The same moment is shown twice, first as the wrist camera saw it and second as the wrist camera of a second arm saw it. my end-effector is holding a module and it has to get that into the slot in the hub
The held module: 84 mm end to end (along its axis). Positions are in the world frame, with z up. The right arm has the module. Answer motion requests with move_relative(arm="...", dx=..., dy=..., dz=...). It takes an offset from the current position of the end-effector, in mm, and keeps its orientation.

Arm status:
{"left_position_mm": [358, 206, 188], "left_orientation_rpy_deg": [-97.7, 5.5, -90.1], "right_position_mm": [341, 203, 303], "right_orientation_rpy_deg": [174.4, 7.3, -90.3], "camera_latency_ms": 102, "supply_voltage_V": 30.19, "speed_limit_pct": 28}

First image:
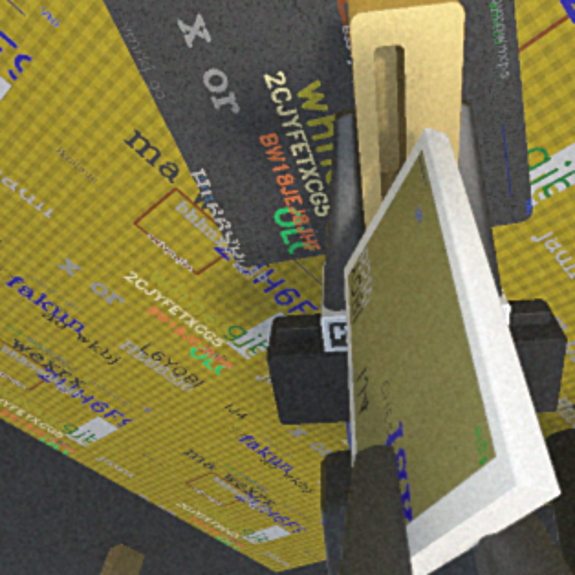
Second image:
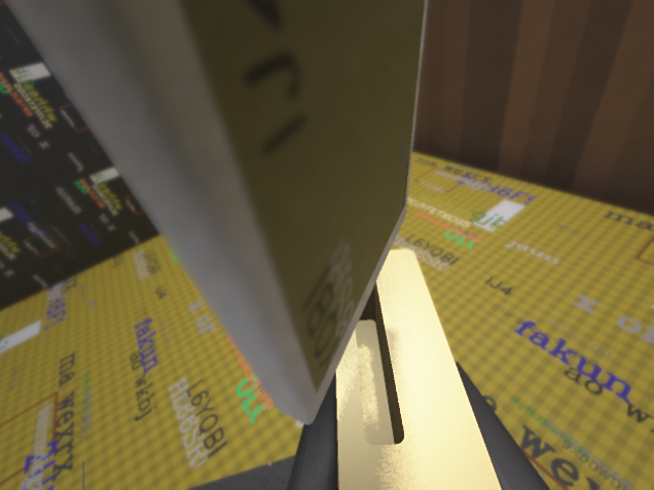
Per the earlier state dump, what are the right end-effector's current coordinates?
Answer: [341, 203, 303]
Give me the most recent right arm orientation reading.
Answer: [174.4, 7.3, -90.3]
